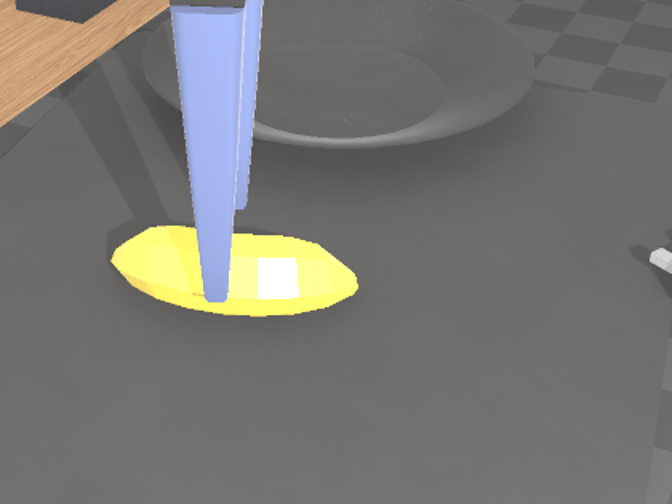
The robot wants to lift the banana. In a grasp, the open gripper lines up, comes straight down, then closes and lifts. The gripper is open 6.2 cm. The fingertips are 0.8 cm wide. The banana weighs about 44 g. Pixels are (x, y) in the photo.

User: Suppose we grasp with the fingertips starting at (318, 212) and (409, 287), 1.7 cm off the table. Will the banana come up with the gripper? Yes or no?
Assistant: No
